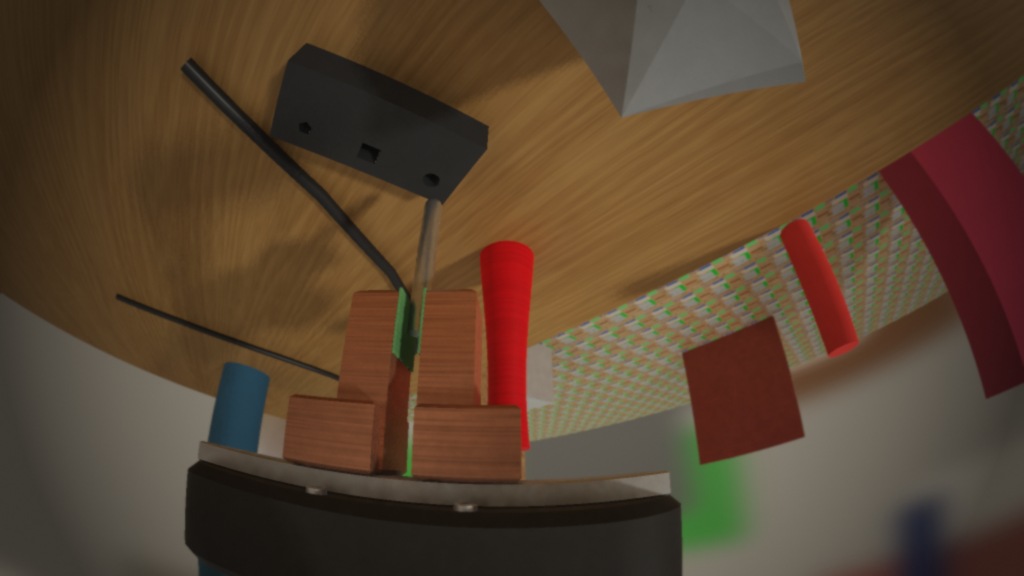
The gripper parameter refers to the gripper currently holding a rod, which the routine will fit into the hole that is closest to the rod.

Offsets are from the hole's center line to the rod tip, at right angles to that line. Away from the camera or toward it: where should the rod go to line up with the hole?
Away from it
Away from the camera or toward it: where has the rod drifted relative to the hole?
Toward it
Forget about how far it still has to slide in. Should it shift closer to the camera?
No
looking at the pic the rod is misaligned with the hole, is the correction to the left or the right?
to the left
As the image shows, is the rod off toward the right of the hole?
Yes
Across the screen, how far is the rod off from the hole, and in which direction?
2.3 mm to the right
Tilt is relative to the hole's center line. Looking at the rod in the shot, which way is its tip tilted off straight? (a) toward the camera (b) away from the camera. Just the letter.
a
